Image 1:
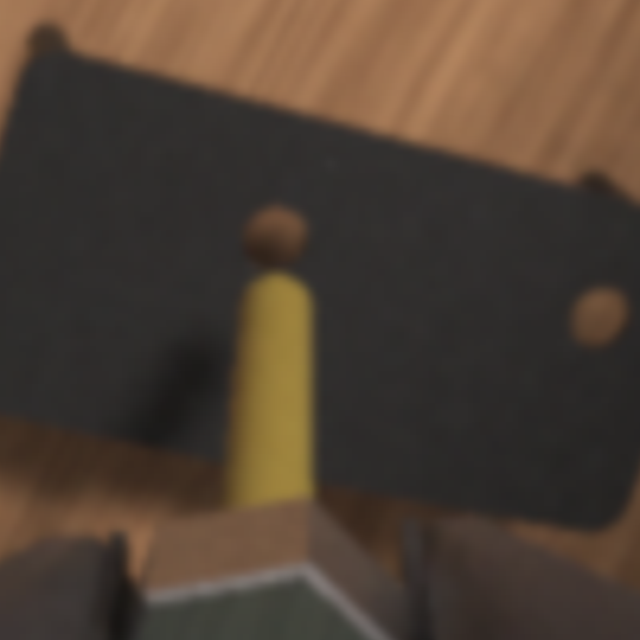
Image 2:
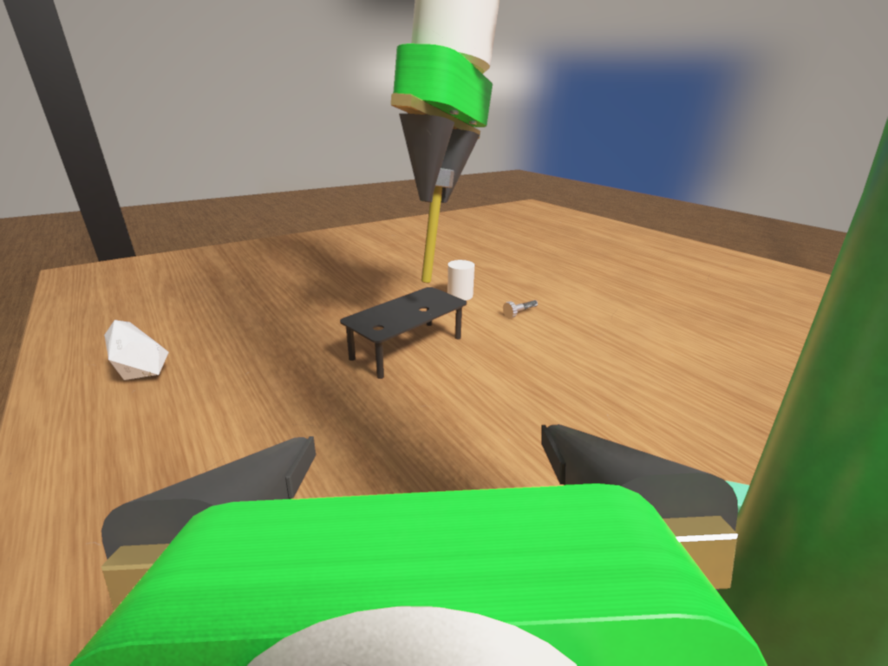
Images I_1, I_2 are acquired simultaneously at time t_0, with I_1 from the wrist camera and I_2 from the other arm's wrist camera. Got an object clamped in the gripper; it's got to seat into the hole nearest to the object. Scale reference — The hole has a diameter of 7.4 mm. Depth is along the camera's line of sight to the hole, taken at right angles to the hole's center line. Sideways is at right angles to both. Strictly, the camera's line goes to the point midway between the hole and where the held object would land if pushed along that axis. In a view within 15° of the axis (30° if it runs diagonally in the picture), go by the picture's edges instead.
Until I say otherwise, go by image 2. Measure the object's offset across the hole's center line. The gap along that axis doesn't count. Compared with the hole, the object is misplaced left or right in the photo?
Right
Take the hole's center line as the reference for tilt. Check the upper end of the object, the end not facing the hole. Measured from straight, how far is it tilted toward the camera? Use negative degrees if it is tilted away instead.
-10°
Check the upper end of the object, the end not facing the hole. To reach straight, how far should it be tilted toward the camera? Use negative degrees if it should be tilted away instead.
10°
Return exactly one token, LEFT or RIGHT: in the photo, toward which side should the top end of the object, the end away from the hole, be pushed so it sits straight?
LEFT
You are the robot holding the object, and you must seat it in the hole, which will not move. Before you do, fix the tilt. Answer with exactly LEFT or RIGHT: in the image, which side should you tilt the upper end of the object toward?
LEFT
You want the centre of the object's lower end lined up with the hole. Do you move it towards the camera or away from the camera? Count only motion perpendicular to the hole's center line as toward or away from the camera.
towards
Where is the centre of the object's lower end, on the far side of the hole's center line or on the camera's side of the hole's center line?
far side
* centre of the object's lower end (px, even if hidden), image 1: (275, 306)
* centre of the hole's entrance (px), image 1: (275, 240)
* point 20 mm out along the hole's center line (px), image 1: (311, 303)
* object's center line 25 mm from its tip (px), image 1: (271, 401)
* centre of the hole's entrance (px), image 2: (424, 308)
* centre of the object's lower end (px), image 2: (425, 282)
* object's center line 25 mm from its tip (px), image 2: (430, 246)
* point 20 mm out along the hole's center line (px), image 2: (424, 282)
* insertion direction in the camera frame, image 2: [-0.02, 0.88, 0.47]
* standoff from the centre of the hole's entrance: 19.0 mm
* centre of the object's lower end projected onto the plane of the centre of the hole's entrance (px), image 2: (425, 306)
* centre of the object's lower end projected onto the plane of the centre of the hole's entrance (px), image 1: (244, 246)
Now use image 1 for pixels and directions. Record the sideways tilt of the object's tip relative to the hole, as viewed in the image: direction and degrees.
Right, 10°
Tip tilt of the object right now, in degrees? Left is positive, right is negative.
-10°
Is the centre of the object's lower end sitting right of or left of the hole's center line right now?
left
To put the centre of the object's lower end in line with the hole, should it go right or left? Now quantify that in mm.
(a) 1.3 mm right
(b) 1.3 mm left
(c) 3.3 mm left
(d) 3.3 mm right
d
